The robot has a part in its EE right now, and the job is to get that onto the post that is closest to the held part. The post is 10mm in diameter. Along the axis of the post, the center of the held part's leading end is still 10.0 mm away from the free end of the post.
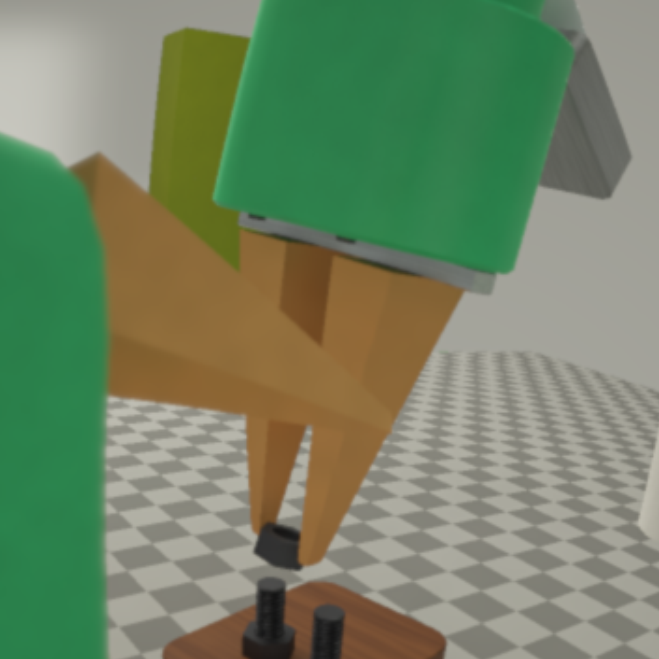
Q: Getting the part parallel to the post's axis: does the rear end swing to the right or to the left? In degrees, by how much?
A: Left, 15°
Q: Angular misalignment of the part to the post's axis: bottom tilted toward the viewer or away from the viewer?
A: Toward
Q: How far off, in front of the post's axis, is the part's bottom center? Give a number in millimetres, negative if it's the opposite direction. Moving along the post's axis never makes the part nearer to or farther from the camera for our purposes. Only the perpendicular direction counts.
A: 3
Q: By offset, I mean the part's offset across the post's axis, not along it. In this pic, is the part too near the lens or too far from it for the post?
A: Too near
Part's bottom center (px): x=279, y=558
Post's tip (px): x=271, y=583
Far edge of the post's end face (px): x=272, y=576
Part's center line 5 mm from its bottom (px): x=284, y=544
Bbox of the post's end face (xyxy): [256, 576, 286, 589]
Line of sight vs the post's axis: 63°
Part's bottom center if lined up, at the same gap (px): x=273, y=554
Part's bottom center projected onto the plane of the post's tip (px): x=277, y=587
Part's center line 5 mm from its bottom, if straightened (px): x=280, y=544
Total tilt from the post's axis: 16°
